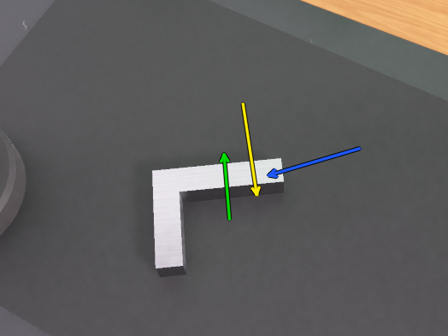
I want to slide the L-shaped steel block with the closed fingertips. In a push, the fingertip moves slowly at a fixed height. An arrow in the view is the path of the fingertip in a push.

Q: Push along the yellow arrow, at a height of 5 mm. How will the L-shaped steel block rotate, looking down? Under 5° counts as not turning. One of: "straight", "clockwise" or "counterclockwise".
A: clockwise
